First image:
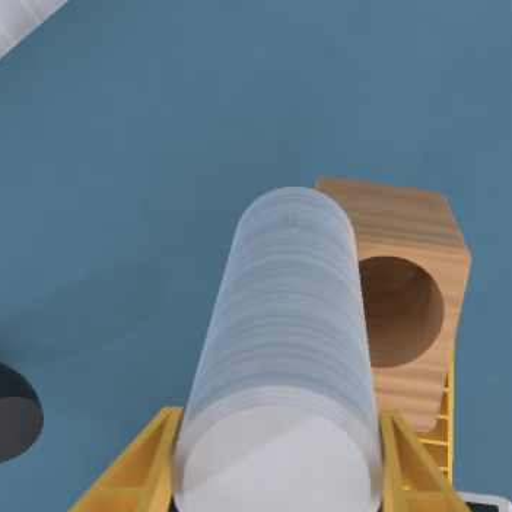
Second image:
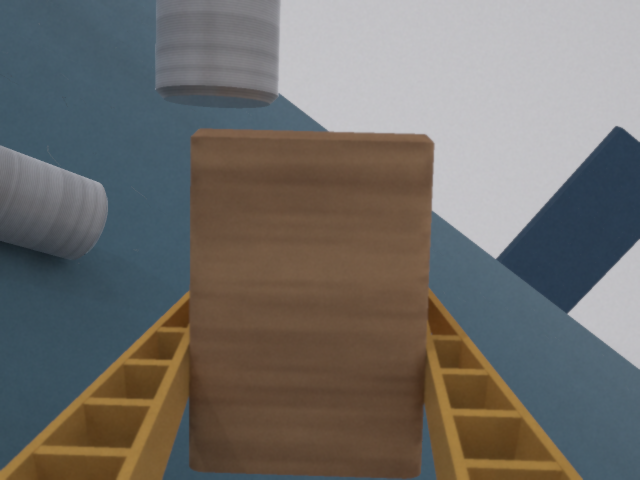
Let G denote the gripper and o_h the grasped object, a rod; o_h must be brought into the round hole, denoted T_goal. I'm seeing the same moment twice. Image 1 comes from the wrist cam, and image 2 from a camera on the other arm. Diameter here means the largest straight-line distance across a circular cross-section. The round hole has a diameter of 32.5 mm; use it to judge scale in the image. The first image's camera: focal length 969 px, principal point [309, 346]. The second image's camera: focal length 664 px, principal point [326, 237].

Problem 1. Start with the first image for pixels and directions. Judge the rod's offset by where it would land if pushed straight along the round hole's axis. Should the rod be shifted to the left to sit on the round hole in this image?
No

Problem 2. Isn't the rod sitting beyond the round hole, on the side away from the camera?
No

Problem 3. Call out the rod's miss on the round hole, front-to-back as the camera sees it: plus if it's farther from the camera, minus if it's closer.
-24 mm

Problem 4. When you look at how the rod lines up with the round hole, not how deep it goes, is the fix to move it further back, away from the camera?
Yes
